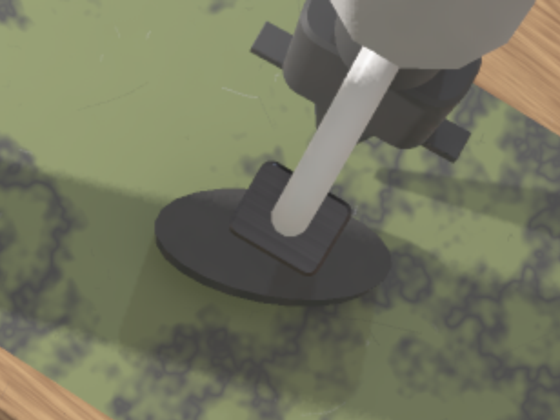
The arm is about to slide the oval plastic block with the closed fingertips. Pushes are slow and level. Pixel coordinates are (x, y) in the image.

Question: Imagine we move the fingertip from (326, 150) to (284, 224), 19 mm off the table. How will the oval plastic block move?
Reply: It slides along with almost no turn.
